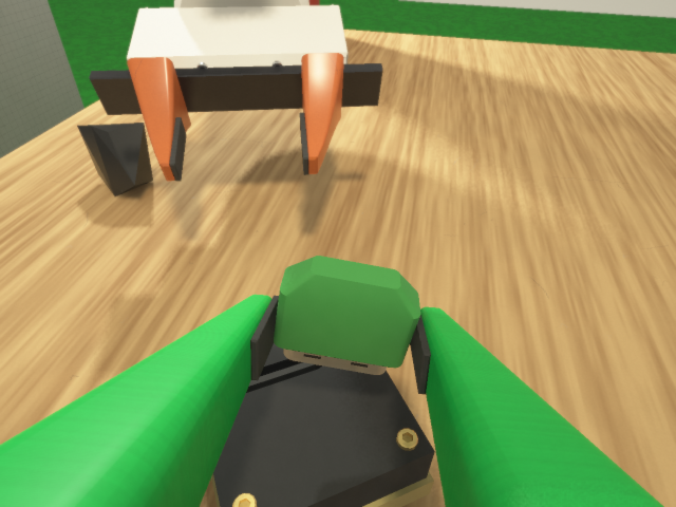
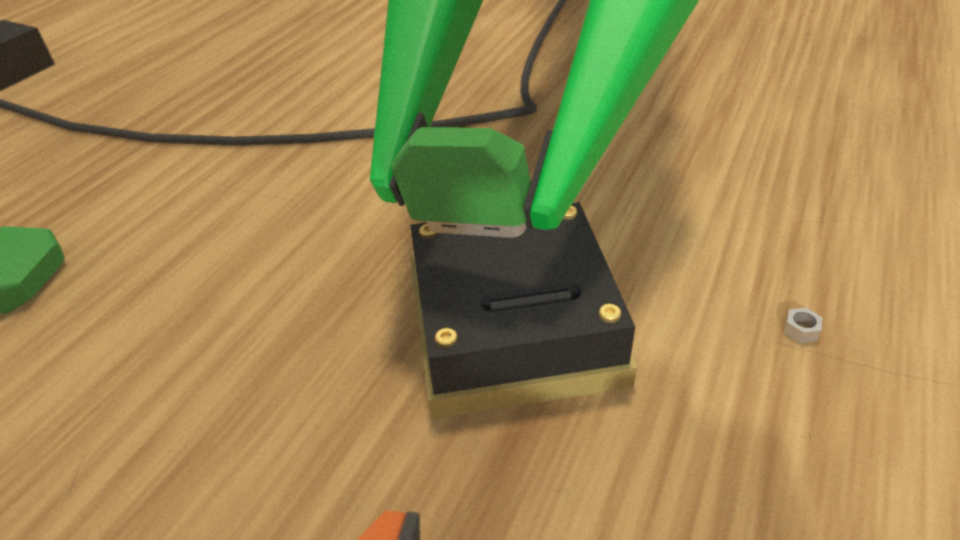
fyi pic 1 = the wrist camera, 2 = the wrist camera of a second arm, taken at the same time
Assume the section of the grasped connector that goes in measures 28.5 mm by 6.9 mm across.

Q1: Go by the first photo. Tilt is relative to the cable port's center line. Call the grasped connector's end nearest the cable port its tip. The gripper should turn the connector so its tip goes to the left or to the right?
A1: So the tip goes to the right.
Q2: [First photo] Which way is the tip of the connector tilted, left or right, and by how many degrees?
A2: Left, 9 degrees
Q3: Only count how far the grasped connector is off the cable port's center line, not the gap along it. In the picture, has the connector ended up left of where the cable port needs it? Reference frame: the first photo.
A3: No
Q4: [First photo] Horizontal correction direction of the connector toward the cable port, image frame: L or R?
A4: L
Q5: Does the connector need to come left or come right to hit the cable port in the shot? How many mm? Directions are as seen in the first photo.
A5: Left, 16 mm
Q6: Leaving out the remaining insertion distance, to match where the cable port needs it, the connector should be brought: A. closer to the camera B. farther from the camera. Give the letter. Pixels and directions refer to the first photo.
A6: B
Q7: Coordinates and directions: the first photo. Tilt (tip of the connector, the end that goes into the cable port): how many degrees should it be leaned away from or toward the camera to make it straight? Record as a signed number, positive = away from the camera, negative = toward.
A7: 4°
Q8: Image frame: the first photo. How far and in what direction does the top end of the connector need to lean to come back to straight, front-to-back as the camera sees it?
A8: 4° toward the camera
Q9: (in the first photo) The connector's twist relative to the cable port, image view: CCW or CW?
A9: CW
